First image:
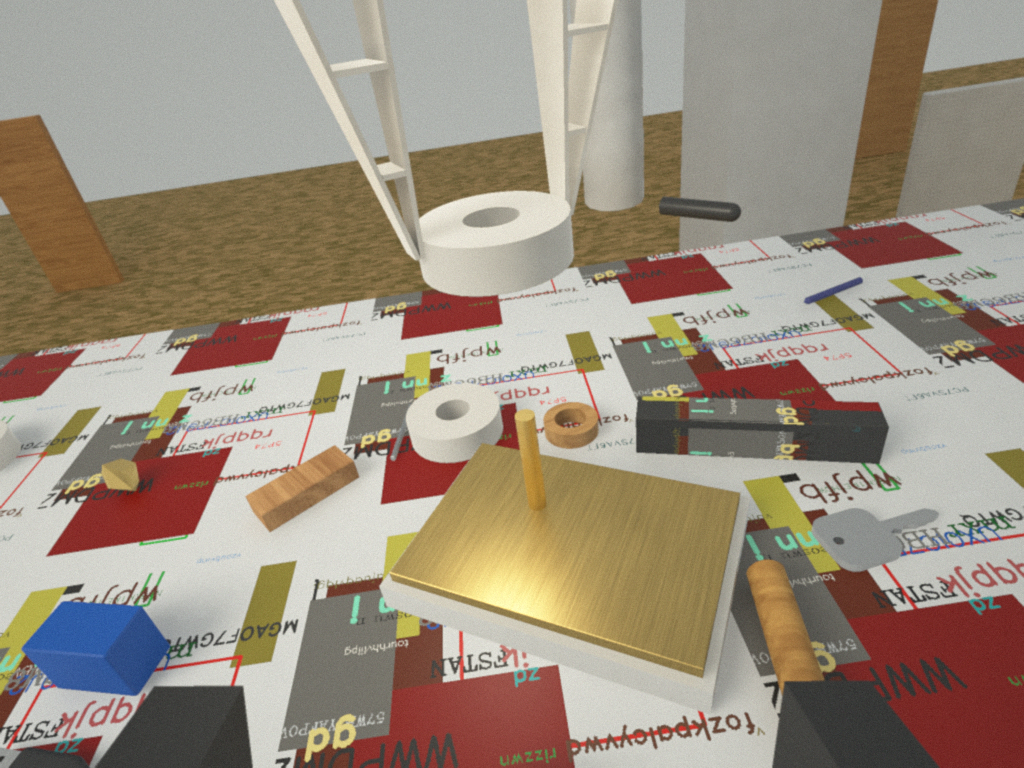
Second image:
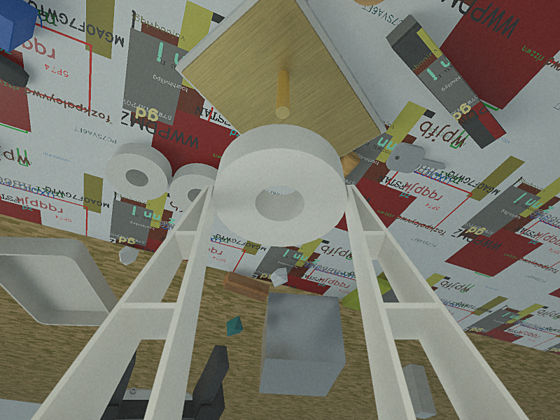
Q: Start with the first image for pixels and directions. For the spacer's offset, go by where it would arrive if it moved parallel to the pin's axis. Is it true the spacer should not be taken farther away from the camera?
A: Yes
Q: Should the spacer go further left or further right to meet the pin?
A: right
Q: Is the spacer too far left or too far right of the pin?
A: left
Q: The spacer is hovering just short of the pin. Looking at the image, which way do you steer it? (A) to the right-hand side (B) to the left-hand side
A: A
